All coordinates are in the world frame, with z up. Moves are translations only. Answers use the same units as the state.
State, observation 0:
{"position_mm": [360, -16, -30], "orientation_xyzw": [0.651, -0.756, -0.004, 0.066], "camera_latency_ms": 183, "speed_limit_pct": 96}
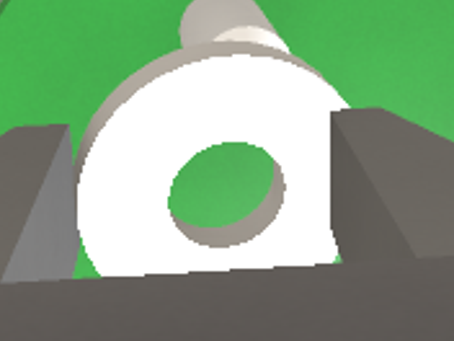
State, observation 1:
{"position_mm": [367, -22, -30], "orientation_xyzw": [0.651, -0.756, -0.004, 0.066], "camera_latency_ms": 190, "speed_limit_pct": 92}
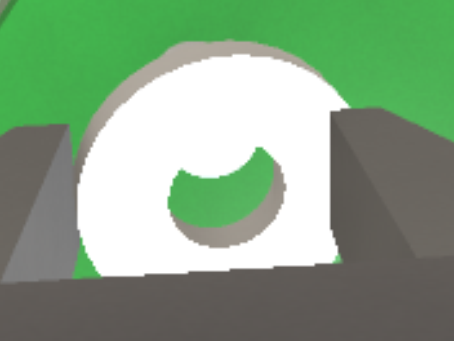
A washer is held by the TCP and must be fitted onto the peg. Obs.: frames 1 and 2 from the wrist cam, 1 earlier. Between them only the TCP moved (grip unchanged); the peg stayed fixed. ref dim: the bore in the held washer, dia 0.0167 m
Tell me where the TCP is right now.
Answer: [367, -22, -30]
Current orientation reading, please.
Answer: [0.651, -0.756, -0.004, 0.066]
